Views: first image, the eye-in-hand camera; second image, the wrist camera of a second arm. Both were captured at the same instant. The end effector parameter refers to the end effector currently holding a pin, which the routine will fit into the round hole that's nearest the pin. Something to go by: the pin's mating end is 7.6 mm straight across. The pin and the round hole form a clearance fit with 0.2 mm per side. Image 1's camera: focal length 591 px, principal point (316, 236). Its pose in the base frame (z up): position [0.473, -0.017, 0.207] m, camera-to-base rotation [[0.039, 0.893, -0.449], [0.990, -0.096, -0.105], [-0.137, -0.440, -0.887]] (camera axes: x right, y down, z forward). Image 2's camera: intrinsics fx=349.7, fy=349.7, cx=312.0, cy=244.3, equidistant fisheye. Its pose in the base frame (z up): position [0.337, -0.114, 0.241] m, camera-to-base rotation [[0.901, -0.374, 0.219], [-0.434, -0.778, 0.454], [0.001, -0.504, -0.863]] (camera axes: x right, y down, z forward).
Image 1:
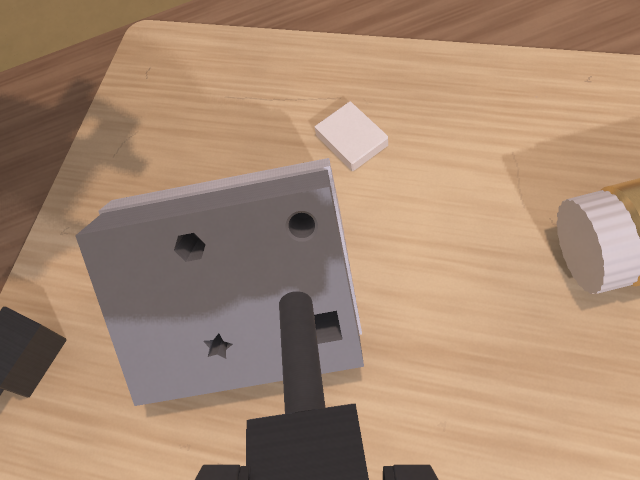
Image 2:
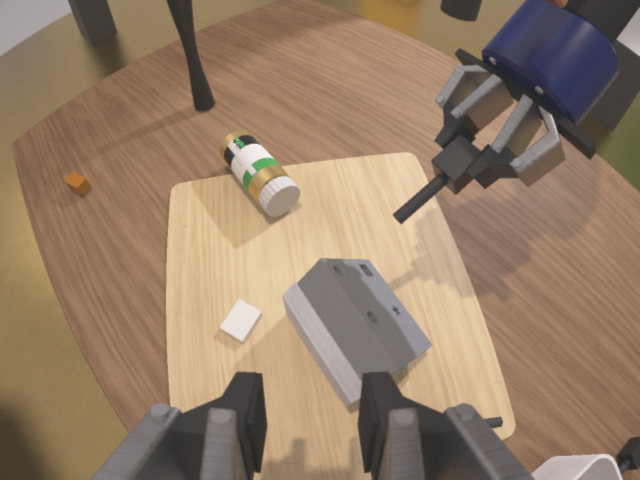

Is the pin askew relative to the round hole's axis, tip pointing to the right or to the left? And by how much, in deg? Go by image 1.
6° left
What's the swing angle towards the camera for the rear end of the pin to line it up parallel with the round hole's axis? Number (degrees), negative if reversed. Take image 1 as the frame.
17
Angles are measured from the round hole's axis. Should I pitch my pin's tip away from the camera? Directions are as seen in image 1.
Yes.
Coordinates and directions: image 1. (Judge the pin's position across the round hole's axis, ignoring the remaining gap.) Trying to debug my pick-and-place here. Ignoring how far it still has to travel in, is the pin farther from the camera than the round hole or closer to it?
Farther
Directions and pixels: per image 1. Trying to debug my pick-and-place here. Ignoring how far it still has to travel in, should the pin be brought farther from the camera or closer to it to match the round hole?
Closer
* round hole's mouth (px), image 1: (301, 226)
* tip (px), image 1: (295, 304)
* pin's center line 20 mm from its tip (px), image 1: (301, 372)
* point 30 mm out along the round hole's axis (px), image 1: (299, 263)
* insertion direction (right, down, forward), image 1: [0.00, -0.32, 0.95]
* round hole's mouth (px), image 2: (339, 271)
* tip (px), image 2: (396, 219)
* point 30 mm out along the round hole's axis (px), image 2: (373, 236)
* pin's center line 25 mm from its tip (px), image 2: (429, 190)
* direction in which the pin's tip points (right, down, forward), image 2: [-0.75, 0.65, 0.14]
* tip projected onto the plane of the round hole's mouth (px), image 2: (343, 272)
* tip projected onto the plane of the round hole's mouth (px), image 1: (300, 238)
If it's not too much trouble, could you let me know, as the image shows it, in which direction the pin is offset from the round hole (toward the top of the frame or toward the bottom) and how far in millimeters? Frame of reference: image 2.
Toward the bottom of the frame, 2 mm
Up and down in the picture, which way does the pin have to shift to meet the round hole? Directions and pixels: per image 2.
Up
